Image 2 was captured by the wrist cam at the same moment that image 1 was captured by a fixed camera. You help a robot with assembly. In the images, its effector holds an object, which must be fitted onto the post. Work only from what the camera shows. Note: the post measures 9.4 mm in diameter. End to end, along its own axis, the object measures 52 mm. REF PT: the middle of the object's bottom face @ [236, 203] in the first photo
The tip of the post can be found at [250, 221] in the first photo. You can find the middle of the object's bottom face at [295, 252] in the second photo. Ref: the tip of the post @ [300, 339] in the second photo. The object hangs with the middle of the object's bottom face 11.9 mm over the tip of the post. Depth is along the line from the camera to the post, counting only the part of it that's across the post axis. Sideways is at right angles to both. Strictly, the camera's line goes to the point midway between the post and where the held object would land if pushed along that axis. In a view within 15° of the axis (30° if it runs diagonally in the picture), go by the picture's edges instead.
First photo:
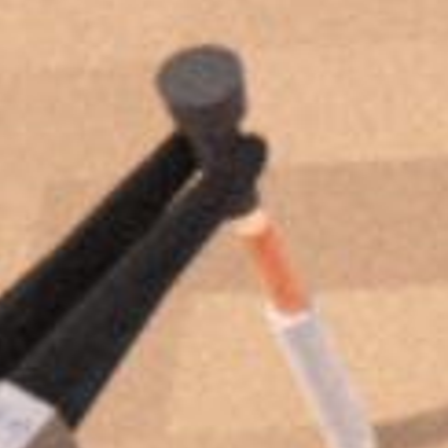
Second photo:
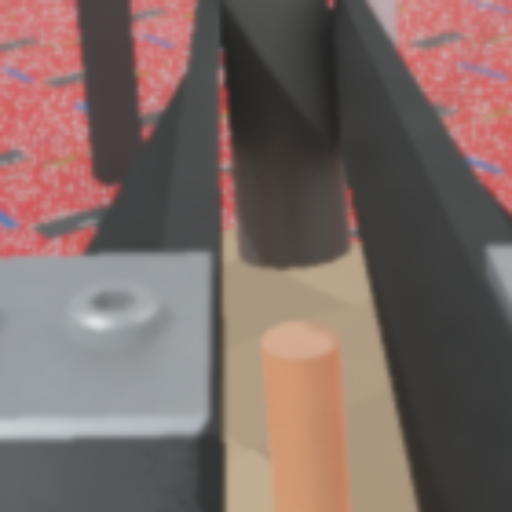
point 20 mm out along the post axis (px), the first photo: [232, 182]
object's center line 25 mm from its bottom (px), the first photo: [219, 143]
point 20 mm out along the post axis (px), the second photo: [288, 181]
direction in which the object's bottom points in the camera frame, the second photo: [0.09, 1.00, 0.04]
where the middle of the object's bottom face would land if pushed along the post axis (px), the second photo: [302, 346]
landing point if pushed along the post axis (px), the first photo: [247, 226]
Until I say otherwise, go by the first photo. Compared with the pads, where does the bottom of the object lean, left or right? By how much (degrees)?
right, 4°
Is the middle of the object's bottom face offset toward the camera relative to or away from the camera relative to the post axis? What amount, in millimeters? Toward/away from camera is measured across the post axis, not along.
toward, 1.0 mm
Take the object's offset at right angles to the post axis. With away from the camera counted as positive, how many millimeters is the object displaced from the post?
-1.0 mm
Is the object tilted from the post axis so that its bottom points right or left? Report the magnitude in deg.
left, 6°
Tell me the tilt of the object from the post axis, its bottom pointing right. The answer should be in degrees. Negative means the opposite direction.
-6
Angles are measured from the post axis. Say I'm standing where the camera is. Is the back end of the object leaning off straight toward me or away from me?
Away
